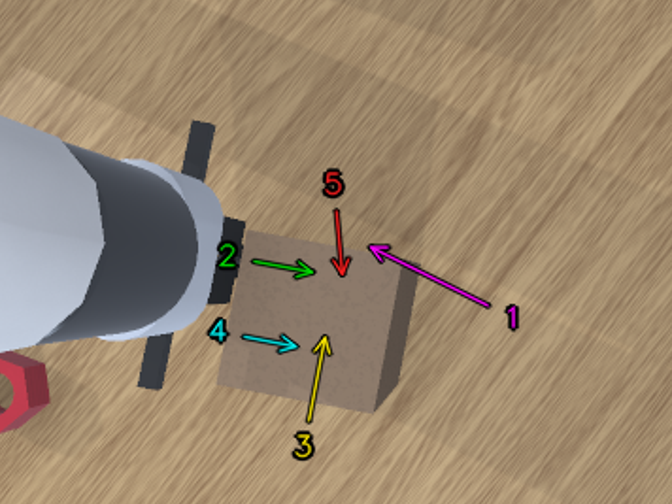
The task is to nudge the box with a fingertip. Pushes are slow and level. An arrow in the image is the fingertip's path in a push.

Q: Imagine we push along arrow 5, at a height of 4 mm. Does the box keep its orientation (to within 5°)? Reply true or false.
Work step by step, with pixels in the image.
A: The push goes from [336, 210] to [342, 274].
In the image, it goes mostly down.
The center of mass is at [331, 316]. Projected to the push's height, it's at [347, 312].
The push's line passes through the center of mass.
Pushing down, through the center of mass, slides it with almost no turn.
Answer: true
